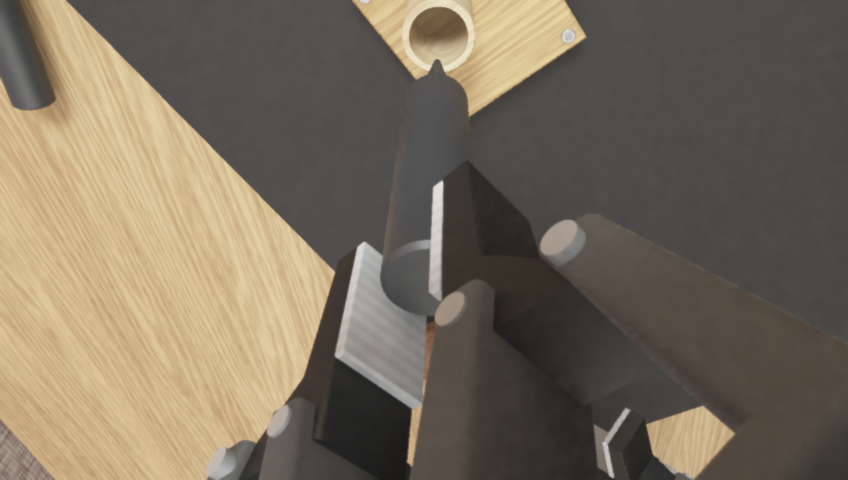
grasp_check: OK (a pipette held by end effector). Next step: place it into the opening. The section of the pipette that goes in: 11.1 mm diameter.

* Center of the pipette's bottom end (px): (437, 62)
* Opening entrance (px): (438, 37)
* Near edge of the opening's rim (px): (439, 6)
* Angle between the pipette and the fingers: 1 degree
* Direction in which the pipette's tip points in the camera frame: [0.03, -0.61, 0.79]
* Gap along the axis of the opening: 7 mm
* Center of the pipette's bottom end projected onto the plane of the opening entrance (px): (437, 54)
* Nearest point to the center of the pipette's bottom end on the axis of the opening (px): (438, 44)
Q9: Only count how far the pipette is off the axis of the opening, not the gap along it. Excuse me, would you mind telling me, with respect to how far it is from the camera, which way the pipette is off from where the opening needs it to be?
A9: Too far from the camera
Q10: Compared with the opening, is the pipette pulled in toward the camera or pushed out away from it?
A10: Pushed out
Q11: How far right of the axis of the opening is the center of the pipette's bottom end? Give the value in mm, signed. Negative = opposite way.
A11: 0
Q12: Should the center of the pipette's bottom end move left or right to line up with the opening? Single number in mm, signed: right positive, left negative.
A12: 0
